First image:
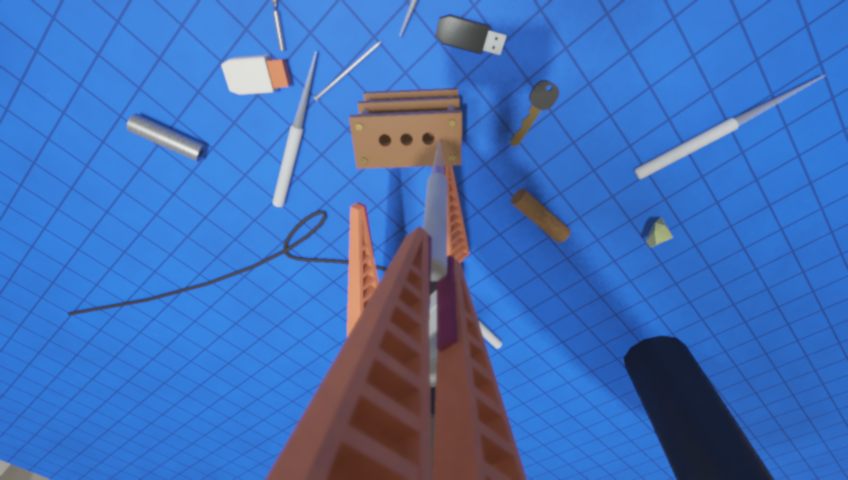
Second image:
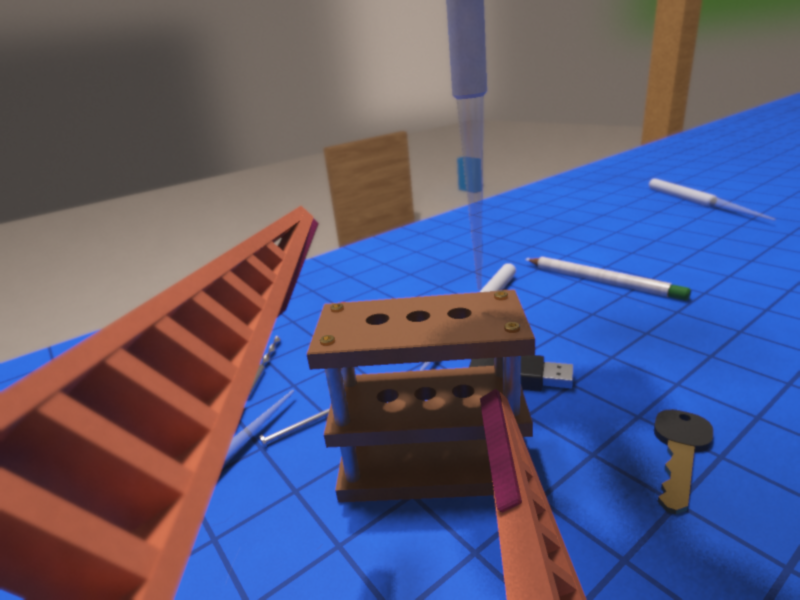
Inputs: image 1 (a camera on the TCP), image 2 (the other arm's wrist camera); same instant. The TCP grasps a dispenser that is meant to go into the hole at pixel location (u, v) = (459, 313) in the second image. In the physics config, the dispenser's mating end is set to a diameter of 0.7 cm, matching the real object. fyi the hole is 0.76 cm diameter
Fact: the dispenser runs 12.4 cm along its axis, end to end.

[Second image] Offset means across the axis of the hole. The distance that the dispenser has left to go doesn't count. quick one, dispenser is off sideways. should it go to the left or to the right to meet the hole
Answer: to the left
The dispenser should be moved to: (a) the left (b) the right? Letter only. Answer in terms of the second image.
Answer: a
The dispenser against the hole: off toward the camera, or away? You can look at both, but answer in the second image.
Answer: away
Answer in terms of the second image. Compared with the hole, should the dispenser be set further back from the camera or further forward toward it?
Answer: Further forward
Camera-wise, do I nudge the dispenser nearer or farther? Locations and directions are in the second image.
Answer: nearer
